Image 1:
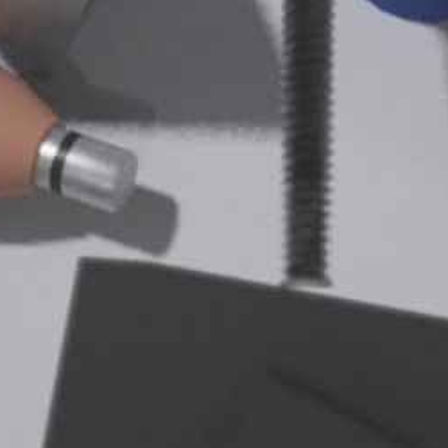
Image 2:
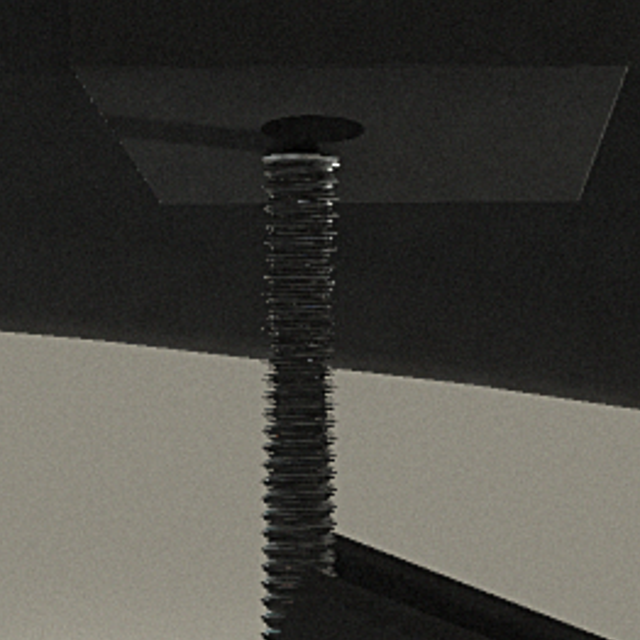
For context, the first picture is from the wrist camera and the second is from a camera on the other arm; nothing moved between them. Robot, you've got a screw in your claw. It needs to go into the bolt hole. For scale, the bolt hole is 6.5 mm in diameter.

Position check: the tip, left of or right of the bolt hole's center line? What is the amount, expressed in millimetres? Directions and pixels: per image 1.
Left, 4.0 mm
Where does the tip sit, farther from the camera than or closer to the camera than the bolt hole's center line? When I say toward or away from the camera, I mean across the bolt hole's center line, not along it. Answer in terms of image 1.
Farther
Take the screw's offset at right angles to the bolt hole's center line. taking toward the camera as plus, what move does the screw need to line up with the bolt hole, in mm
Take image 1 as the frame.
+1.2 mm
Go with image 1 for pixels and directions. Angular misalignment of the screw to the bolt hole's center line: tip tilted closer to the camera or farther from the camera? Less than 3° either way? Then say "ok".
ok
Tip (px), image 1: (305, 286)
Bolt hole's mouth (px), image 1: (349, 301)
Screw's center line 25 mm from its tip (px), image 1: (308, 3)
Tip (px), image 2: (300, 155)
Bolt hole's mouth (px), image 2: (313, 129)
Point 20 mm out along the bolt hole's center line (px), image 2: (313, 453)
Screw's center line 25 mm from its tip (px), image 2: (299, 544)
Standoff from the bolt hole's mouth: 0.5 mm
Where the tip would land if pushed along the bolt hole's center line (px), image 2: (300, 146)
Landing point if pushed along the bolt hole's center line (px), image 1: (304, 293)
